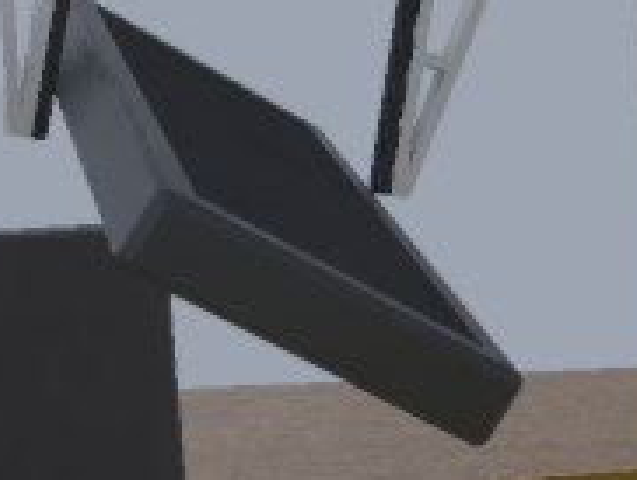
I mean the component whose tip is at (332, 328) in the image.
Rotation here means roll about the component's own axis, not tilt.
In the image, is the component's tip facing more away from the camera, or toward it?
toward
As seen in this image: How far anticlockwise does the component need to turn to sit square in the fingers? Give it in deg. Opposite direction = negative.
19
